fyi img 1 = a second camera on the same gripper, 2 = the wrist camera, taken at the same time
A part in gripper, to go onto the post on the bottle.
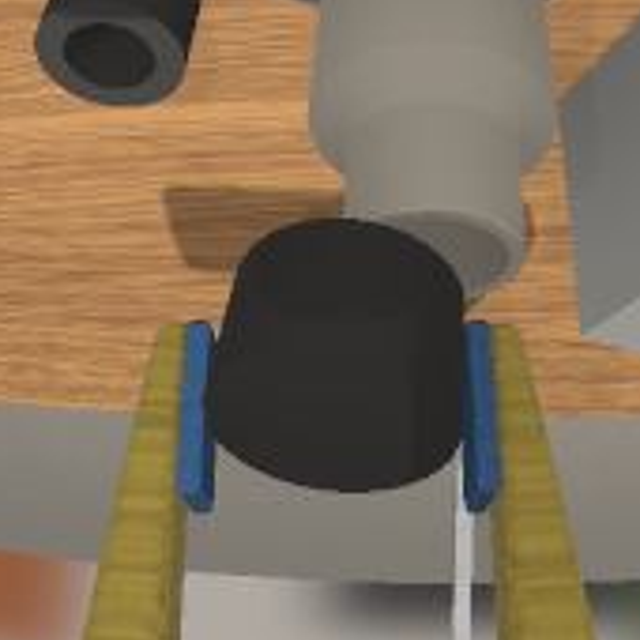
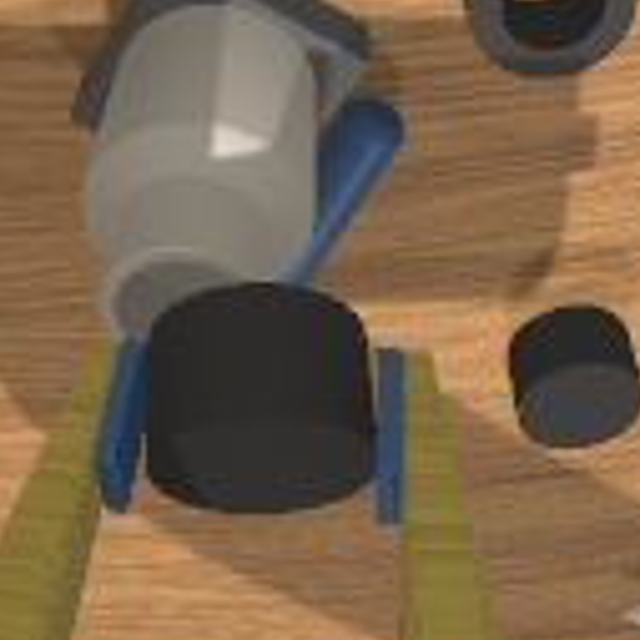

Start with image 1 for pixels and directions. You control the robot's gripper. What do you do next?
Tilt the part's back end 3° right and 14° farther from the camera, pivoting on its leading end. Shift the part 8.7 mm right. Then push it straight on.
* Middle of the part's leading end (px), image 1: (349, 301)
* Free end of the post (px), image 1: (433, 260)
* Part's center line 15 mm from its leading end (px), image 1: (331, 422)
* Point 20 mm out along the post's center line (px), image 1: (431, 441)
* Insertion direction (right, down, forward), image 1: [0.06, -0.86, 0.50]
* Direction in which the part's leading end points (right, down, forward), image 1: [0.12, -0.71, 0.69]
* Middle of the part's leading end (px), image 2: (257, 342)
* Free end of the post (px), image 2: (183, 314)
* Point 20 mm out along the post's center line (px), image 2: (166, 448)
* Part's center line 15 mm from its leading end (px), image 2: (263, 464)
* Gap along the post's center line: 5.0 mm
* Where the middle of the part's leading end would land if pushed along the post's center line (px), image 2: (258, 310)
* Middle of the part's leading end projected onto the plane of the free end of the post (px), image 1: (351, 259)
